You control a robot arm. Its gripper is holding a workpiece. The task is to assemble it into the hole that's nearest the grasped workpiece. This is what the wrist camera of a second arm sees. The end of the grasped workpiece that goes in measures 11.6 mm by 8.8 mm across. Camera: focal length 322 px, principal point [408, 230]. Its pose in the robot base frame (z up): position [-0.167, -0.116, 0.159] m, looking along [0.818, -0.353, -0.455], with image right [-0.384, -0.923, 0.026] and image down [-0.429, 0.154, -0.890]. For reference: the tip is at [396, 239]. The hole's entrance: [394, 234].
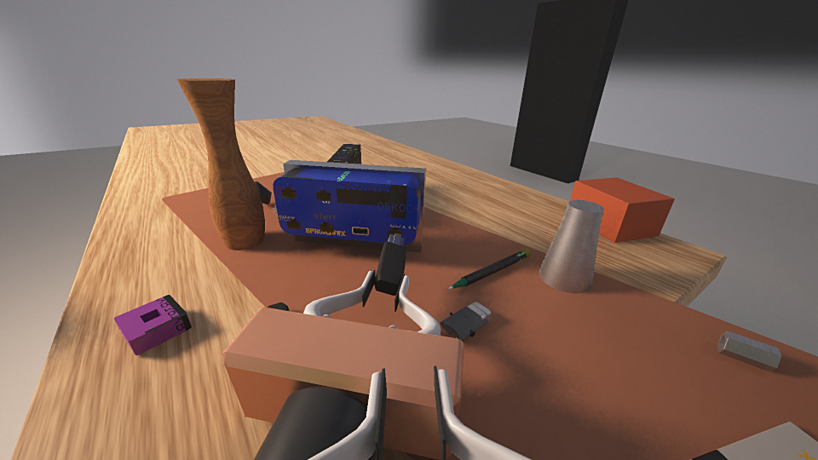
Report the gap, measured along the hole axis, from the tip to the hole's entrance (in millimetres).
13 mm
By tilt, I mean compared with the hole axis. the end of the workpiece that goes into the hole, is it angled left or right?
left
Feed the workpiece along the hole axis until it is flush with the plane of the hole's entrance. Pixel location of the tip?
[399, 231]
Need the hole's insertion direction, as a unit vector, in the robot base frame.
[0.86, -0.50, 0.00]
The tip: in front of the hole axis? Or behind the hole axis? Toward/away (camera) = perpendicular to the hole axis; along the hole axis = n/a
In front
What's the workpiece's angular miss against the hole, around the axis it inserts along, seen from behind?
17 degrees clockwise
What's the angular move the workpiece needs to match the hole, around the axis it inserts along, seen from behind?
17 degrees counterclockwise
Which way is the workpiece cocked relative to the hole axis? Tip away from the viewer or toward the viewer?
Toward
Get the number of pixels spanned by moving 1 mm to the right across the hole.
1.2
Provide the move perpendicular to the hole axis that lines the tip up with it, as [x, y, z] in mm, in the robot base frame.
[1.8, 3.1, -2.7]
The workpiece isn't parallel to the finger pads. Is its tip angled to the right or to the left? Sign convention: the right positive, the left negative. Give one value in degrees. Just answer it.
-7
